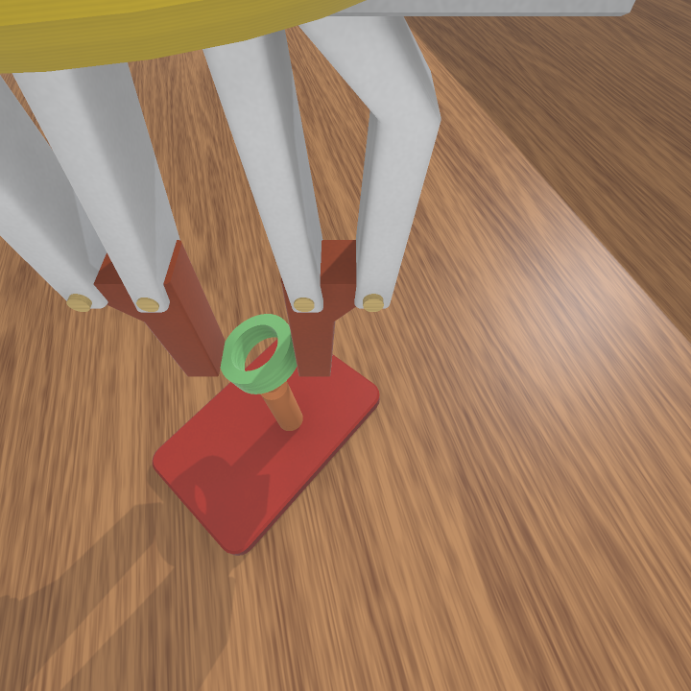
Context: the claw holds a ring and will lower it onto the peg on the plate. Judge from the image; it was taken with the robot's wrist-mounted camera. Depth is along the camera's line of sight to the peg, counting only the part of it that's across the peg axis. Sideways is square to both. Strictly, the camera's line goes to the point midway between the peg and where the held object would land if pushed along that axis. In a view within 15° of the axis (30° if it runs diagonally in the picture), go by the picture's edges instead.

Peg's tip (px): [272, 384]
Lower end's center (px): [266, 359]
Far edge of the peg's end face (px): [268, 377]
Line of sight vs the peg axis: 31.5 degrees
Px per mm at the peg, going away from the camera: 2.6
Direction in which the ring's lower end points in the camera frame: [0.36, 0.50, 0.79]
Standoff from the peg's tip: 7.4 mm
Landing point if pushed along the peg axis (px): [272, 370]

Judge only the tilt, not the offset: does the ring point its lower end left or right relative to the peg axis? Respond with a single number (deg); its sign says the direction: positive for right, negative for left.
13.4

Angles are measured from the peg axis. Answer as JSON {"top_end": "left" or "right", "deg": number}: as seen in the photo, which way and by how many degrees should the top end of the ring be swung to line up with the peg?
{"top_end": "right", "deg": 13.4}

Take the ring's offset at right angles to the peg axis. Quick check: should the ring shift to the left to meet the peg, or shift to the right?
It should shift to the left.

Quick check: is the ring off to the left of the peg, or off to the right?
It's off to the right.

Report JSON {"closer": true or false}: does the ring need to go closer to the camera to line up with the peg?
{"closer": true}

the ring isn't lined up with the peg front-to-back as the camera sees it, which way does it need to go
forward, toward the camera
